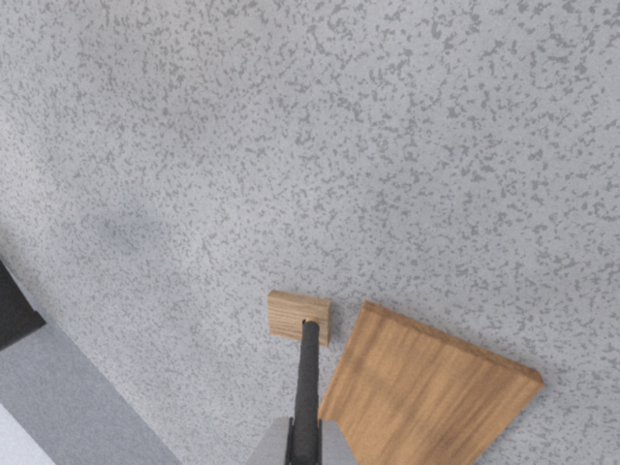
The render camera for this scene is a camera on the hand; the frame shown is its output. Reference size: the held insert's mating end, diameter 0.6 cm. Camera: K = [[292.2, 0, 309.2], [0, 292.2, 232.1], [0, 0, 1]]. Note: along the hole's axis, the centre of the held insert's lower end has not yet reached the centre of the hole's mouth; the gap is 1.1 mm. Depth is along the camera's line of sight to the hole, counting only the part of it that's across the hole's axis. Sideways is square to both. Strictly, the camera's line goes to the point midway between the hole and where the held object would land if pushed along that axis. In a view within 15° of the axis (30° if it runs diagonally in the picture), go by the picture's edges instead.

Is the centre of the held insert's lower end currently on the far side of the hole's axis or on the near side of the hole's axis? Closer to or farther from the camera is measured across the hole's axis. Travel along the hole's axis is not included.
Near side

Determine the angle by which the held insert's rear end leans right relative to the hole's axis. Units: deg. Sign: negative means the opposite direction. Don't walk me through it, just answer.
14.1

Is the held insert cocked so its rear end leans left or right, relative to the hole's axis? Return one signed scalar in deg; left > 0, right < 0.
-14.1

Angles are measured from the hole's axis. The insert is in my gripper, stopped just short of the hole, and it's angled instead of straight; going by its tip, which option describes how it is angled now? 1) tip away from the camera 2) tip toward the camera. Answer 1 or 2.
1
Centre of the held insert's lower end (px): (311,320)
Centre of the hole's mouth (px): (307,324)
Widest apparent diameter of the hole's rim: 12 px
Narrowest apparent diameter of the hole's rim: 9 px
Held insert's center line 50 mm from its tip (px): (306,401)
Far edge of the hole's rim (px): (305,328)
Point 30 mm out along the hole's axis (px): (287,363)
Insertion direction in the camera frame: [0.31, -0.35, 0.88]
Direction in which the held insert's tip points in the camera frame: [0.04, -0.34, 0.94]
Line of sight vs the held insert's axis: 37.0 degrees
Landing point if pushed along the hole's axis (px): (311,319)
